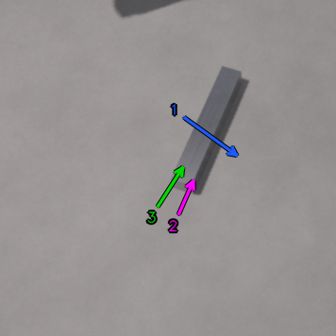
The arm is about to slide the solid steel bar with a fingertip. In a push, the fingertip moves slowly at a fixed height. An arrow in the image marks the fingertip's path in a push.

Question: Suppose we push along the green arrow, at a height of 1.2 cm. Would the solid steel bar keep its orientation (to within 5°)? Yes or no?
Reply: Yes
